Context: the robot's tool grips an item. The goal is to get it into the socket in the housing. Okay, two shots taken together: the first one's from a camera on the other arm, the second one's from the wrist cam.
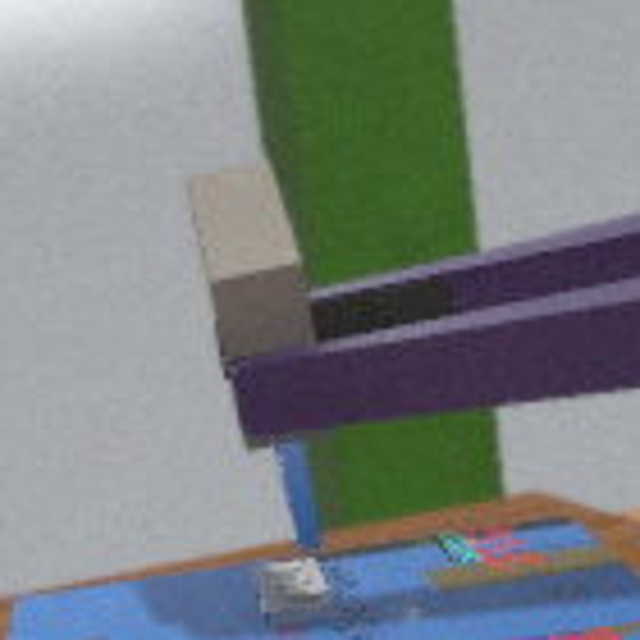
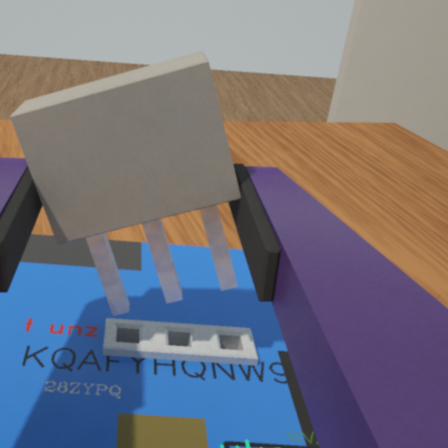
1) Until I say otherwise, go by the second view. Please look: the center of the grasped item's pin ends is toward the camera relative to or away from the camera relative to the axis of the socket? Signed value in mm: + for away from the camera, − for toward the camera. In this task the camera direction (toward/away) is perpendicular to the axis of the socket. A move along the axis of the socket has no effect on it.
-3.2
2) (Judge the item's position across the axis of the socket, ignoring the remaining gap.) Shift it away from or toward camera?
Away
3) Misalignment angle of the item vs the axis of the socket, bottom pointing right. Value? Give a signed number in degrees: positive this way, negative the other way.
21
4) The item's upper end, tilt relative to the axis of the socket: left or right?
Left
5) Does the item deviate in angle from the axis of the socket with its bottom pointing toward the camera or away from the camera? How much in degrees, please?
2° toward
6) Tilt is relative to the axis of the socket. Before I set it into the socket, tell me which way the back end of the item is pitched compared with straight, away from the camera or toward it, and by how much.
Away from the camera by 2°
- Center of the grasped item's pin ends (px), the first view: (299, 504)
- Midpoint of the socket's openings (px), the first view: (291, 582)
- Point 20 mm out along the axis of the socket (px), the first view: (273, 459)
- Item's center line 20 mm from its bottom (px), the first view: (276, 392)
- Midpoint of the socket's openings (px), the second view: (179, 336)
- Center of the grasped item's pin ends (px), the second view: (174, 297)
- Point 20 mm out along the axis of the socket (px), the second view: (190, 263)
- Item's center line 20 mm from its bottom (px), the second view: (149, 215)
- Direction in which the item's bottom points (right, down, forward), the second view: [0.27, 0.90, 0.35]
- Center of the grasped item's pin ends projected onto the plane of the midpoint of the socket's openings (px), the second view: (168, 343)
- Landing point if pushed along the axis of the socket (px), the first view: (310, 583)
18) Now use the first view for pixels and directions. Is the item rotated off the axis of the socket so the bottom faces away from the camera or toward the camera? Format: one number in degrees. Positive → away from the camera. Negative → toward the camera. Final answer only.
21
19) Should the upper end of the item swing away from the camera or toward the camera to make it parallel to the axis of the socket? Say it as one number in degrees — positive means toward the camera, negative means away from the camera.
-21
